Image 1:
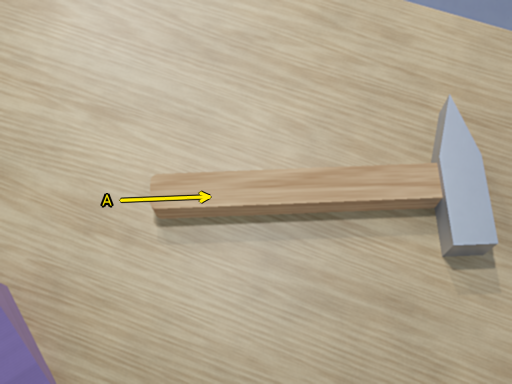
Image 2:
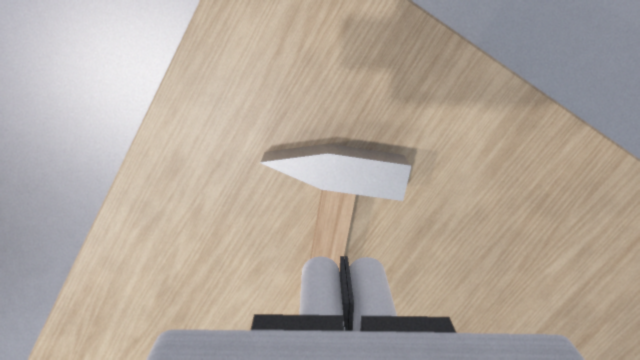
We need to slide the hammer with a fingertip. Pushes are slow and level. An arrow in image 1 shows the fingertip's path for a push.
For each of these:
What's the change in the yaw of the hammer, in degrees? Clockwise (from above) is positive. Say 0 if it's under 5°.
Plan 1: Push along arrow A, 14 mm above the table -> 0
